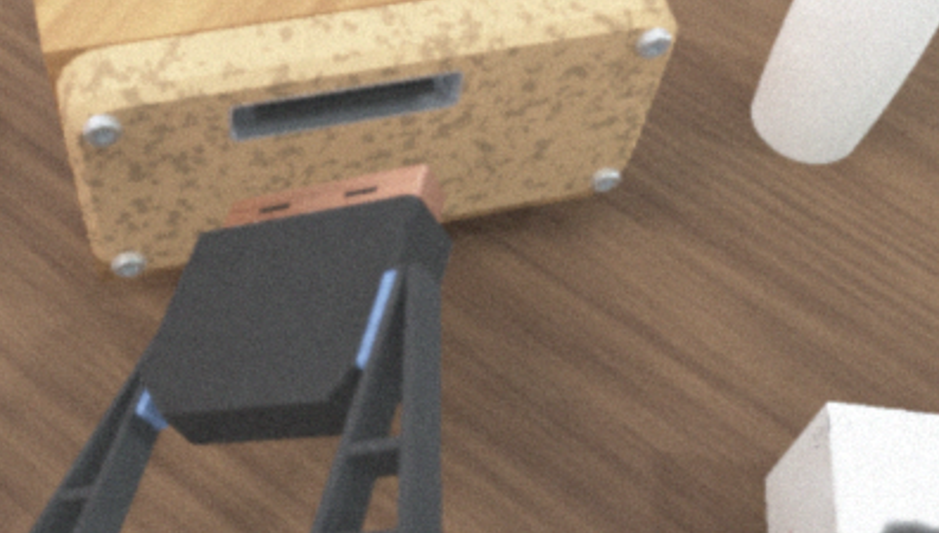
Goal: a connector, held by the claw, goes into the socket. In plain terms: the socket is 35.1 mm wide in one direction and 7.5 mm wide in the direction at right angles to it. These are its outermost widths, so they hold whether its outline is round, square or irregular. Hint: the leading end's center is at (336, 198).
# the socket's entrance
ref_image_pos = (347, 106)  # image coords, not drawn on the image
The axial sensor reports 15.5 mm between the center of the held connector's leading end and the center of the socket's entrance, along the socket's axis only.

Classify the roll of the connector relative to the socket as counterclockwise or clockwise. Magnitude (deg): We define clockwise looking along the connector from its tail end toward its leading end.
Counterclockwise, 34°

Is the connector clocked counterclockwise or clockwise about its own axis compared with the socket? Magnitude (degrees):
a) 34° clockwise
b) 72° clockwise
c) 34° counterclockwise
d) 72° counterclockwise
c

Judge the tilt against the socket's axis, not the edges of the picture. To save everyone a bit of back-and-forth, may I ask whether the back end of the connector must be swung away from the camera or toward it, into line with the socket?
Away

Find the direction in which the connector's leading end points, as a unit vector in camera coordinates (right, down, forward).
[0.25, -0.80, 0.55]

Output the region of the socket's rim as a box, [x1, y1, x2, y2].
[231, 71, 461, 140]

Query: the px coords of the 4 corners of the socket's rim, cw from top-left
(231, 108), (461, 71), (455, 104), (233, 140)

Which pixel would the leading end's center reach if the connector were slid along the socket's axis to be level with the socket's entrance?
(312, 116)

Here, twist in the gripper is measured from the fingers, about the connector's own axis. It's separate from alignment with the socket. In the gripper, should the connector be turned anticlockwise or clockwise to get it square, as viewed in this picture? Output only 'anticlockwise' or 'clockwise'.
anticlockwise

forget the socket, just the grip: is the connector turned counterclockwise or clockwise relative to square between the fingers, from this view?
clockwise

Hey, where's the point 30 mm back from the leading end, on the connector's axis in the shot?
(273, 369)

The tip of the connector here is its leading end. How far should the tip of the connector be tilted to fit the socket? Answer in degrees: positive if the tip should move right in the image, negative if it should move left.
-28°

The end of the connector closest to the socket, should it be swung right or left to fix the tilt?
It should be swung left.

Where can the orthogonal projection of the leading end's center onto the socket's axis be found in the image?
(372, 187)

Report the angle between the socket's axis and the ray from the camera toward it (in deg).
52°
